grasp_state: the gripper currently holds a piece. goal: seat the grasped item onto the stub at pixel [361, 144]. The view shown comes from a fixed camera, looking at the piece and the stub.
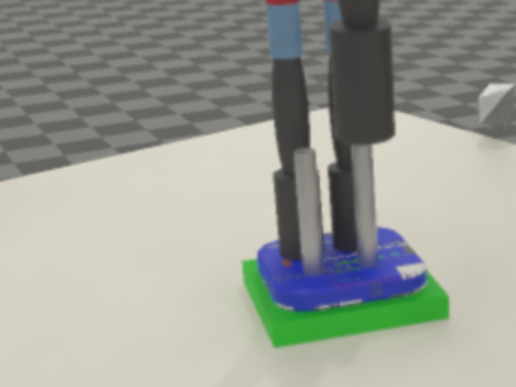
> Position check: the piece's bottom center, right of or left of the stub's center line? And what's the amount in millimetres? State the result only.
right, 1.0 mm
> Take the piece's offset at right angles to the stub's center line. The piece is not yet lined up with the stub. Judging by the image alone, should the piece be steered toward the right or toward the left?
Toward the left
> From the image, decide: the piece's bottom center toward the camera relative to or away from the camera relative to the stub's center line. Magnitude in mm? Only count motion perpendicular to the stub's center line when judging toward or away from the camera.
toward, 62.1 mm
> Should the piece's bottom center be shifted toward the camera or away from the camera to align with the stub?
away
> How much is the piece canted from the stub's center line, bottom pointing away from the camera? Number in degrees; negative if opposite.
3
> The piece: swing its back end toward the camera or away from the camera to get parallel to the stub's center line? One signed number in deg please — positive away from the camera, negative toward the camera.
3
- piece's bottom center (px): [365, 135]
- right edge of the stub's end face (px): [372, 143]
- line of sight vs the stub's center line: 74°
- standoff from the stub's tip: 19.5 mm
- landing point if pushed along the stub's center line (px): [370, 225]
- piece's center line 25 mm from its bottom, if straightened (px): [358, 13]
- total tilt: 3°
